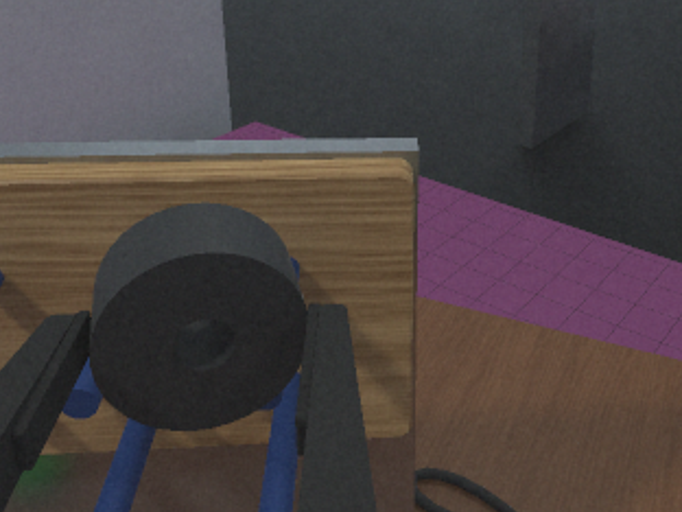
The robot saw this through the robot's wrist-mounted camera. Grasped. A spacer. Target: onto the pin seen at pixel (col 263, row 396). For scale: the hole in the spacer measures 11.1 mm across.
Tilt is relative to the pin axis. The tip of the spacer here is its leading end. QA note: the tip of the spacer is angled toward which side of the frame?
Left
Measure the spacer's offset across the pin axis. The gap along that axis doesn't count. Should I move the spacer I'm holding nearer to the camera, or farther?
I should move it farther.
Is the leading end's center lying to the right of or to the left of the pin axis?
left
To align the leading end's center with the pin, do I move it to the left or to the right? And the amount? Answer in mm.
19.0 mm right
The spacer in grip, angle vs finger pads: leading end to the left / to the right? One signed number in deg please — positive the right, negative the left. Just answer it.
-14
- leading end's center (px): (197, 287)
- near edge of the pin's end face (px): (267, 381)
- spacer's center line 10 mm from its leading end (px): (200, 315)
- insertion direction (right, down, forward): [-0.10, -0.38, 0.92]
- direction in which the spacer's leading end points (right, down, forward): [-0.34, -0.37, 0.87]
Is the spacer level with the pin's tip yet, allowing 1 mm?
no
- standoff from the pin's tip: 10.6 mm
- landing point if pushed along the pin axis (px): (206, 259)
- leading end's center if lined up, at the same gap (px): (258, 429)
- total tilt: 14°
